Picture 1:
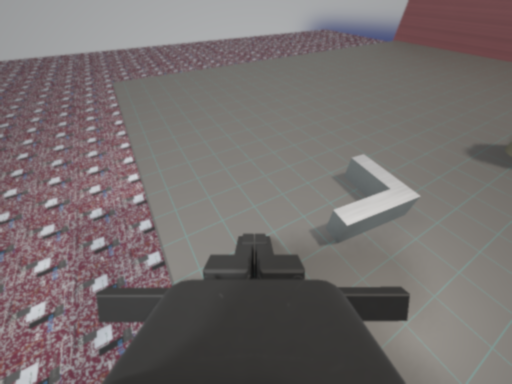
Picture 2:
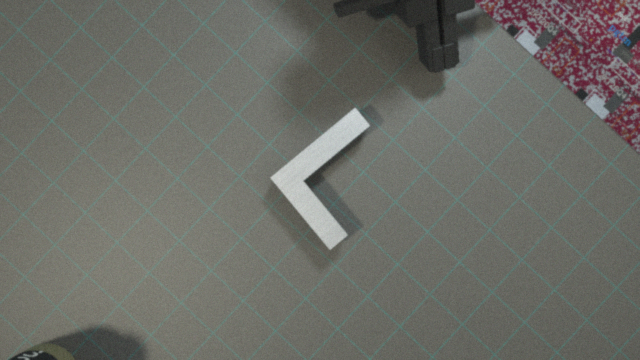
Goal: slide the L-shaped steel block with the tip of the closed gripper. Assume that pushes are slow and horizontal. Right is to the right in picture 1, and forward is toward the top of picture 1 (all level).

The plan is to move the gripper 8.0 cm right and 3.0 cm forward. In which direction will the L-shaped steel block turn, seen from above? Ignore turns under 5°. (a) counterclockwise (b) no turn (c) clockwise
a
